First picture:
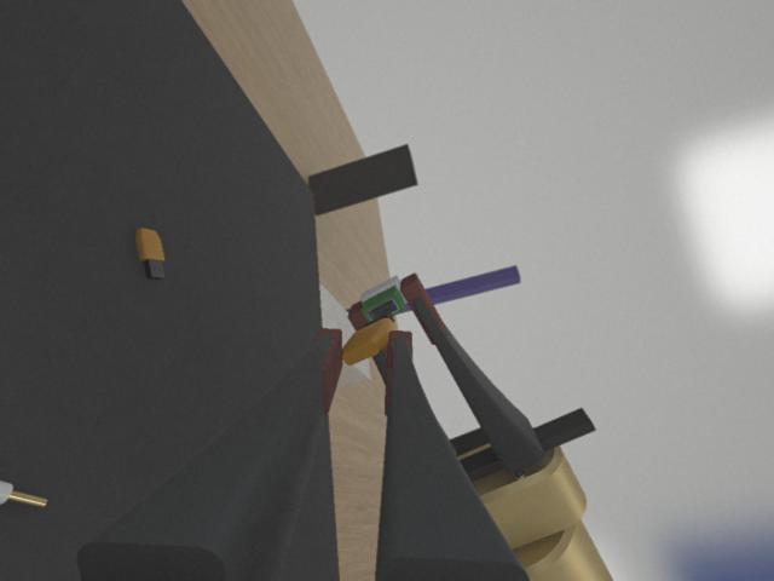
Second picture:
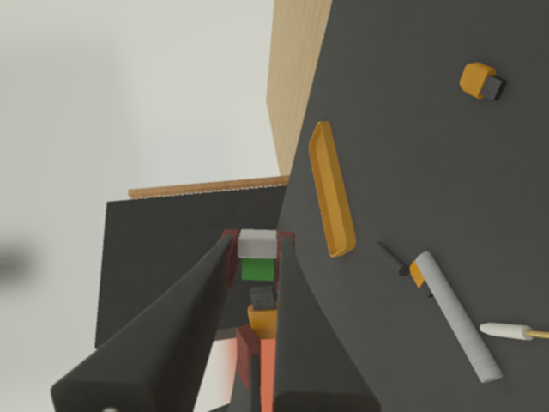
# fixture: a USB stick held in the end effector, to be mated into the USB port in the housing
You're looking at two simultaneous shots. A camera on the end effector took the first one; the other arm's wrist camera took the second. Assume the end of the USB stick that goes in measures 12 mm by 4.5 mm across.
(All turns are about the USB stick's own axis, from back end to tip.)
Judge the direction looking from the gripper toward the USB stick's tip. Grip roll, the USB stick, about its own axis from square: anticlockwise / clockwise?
Anticlockwise
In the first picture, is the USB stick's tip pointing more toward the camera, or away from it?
Away
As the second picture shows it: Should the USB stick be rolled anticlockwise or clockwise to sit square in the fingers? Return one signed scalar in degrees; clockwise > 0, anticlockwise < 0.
-30
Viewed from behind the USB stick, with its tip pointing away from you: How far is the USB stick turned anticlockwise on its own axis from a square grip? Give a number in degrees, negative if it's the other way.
30
